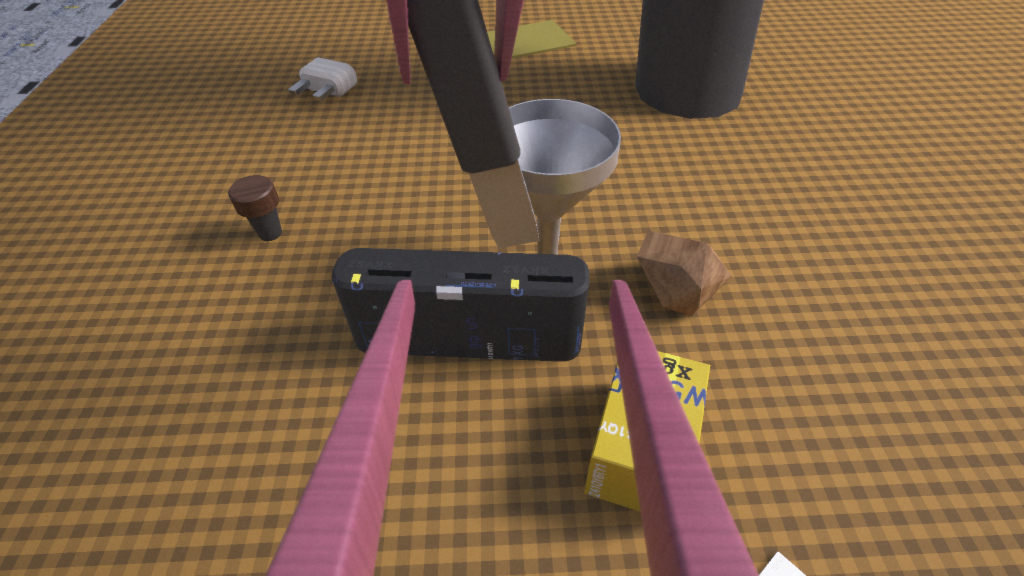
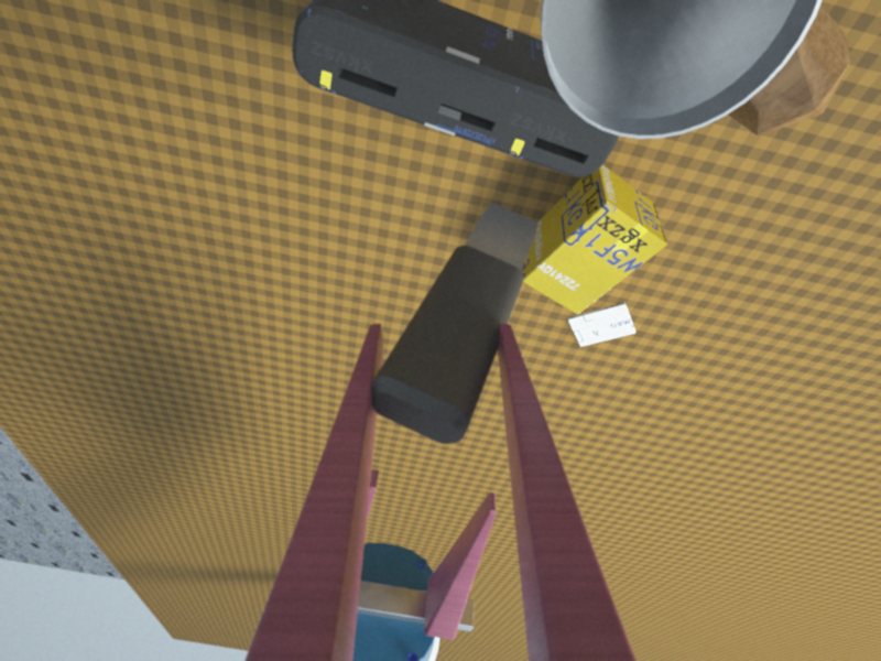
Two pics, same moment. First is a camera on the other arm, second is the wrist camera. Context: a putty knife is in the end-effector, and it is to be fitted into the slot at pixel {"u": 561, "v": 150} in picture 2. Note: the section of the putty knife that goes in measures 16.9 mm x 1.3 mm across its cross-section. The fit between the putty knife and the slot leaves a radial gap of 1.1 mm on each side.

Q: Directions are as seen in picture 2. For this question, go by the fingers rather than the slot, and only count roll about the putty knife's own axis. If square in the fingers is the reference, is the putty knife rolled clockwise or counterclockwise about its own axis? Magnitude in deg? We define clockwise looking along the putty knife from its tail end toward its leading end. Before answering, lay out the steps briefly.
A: Across its leading end, its midline runs from (492, 204) to (537, 223)
Square in the fingers, that would run from (490, 210) to (539, 217)
So it's rolled about 17° clockwise
Answer: Clockwise, 17°

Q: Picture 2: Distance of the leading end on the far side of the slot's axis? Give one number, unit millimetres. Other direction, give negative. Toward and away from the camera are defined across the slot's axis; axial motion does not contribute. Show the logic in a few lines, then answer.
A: Picture 2: leading end at (514, 213), slot at (561, 150)
Picture 1: leading end at (518, 244), slot at (550, 278)
Let g be the gap along the axis, d the offset away from picture 2's camera, and s the offset to the right in picture 2
s ≈ -15.9 mm
In picture 2 it looks 15.8 mm out along the axis: 0.46 g + 0.88 d + 0.08 s = 15.8
In picture 1 it looks 12.0 mm out along the axis: 0.68 g - 0.64 d + 0.35 s = 12.0
Solving: g = 29.6 mm, d = 4.0 mm
Answer: 4.0

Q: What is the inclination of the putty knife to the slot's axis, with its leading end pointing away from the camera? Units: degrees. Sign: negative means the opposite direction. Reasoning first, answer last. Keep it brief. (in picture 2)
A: Leading end at (514, 213)
50 mm back along its center line: (471, 300)
If it were straight, that would be at (513, 328)
The difference has a component of 25.4 px toward the camera
At about 2.95 px/mm, that's 25.4 / 2.95 = 8.6 mm
Its tail end leans asin(8.6 / 50) = 10° that way, so its leading end points away from the camera
Answer: 10

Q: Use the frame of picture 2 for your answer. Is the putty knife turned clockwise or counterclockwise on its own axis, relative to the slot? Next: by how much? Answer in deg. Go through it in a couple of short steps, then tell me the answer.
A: Across its leading end, its midline runs from (492, 204) to (537, 223)
Matched to the slot, that would run from (492, 203) to (536, 224)
So it's rolled about 2° counterclockwise
Answer: Counterclockwise, 2°

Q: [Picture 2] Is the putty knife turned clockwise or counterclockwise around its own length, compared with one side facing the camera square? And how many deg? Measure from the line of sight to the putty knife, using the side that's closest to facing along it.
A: Counterclockwise, 2°

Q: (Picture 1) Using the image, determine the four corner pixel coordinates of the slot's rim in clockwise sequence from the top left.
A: (527, 275), (573, 276), (573, 282), (527, 281)

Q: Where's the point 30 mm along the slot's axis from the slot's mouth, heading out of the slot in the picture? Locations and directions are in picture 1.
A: (552, 224)

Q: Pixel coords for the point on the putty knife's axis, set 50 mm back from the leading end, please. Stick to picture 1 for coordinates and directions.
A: (478, 121)

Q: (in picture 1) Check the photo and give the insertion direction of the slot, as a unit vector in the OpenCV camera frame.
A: [0.01, 0.67, 0.74]

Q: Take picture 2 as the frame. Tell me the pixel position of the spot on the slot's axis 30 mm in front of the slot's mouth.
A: (566, 199)

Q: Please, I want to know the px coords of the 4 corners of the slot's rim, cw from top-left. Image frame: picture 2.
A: (537, 137), (588, 155), (584, 164), (533, 146)

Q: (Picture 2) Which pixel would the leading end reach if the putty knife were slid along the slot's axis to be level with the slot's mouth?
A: (515, 166)

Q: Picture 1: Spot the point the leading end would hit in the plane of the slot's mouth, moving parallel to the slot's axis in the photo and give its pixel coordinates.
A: (519, 297)

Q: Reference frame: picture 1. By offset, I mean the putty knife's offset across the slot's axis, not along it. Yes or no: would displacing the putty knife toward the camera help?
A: No

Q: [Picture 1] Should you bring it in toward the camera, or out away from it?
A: Out away from it
